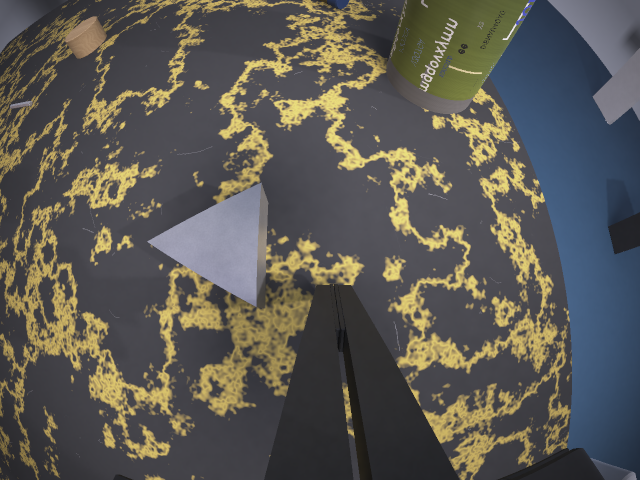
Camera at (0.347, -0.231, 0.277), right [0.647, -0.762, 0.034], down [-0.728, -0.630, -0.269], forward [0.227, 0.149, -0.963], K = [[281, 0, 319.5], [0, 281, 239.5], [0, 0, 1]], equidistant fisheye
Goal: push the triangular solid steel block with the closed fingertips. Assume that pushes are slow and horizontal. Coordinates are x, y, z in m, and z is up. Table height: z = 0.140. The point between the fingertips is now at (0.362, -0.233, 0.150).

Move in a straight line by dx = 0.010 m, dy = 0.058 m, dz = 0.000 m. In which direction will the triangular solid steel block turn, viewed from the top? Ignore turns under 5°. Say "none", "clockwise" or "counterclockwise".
counterclockwise
